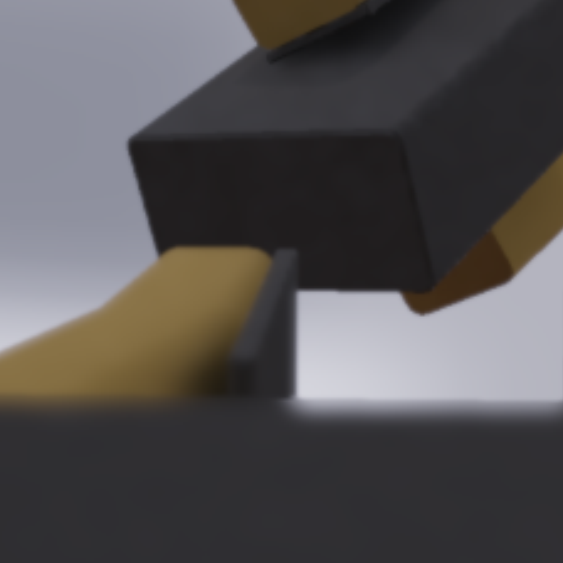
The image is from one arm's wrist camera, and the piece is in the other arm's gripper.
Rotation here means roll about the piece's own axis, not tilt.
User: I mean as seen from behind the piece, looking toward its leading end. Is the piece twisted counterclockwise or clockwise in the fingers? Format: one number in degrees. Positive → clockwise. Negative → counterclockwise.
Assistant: -19
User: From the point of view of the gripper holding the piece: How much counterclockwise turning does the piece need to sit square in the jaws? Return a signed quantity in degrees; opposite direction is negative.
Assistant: -19
